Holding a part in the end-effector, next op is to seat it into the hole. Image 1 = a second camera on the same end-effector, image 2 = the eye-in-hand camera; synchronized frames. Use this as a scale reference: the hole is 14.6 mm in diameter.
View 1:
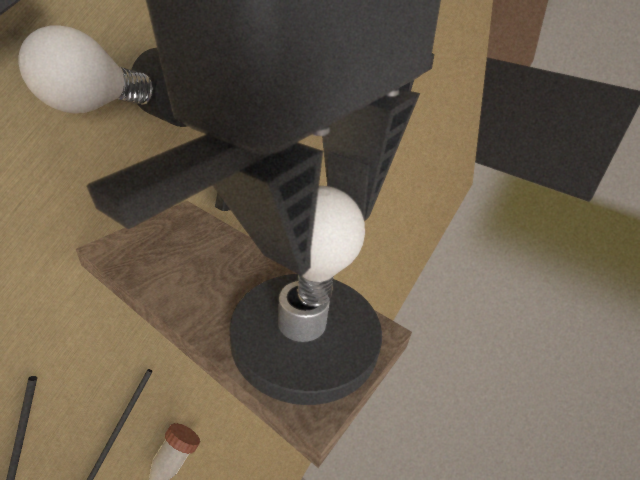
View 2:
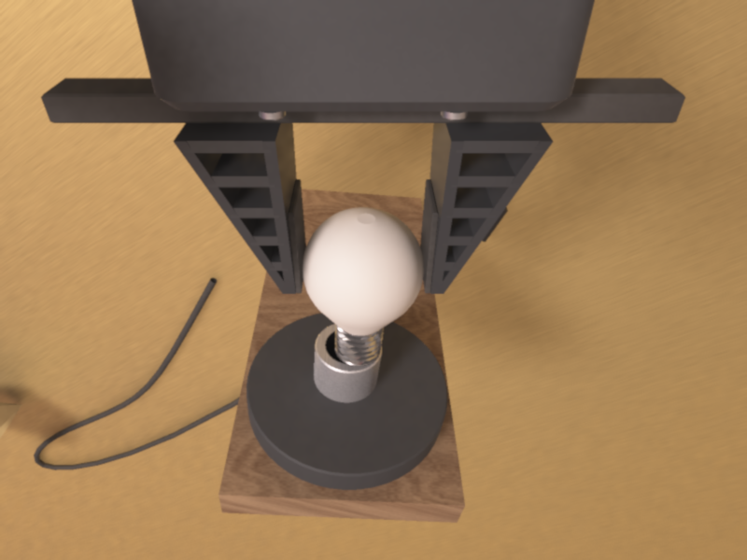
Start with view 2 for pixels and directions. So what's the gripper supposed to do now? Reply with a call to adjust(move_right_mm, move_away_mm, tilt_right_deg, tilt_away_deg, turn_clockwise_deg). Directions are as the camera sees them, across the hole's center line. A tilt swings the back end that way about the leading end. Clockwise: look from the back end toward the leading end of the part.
adjust(-2.9, 2.6, 2, 0, 0)
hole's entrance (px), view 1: (304, 297)
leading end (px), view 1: (314, 294)
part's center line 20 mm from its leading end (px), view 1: (317, 256)
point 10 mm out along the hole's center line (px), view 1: (306, 279)
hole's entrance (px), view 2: (348, 345)
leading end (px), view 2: (358, 349)
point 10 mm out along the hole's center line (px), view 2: (351, 323)
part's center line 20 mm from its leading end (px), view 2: (361, 301)
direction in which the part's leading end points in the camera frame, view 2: [-0.05, 0.75, 0.66]
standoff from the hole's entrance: 0.002 m
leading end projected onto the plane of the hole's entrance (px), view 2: (357, 353)
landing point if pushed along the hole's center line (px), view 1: (314, 297)
